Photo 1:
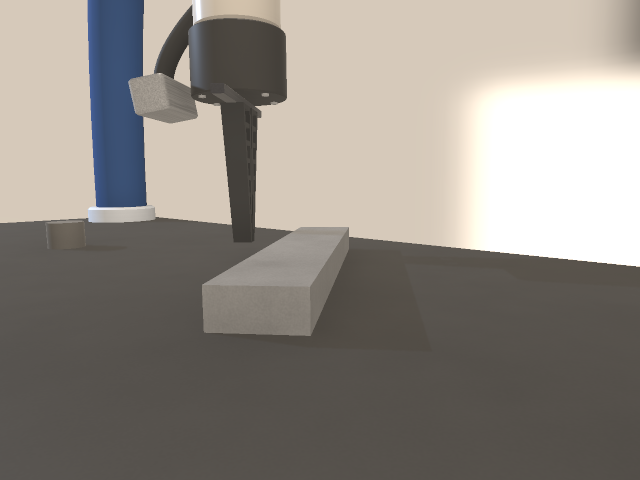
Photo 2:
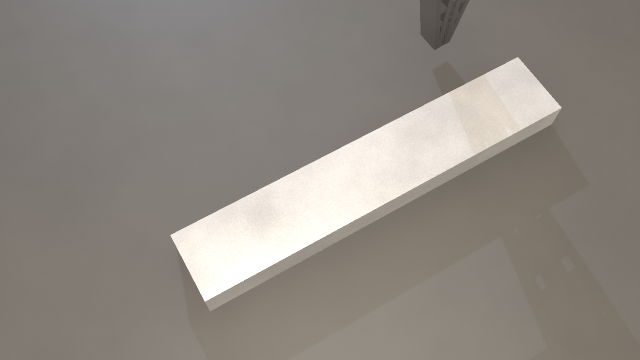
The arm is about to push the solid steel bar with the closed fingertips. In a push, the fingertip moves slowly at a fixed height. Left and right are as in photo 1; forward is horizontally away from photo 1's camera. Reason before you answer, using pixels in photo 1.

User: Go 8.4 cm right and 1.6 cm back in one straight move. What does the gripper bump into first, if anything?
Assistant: Path of the gripper's tip: [244, 241] to [360, 243]
Height above the table: 0.9 cm to 0.9 cm
After 3.1 cm, a finger hits the solid steel bar at [293, 231].
Answer: The solid steel bar
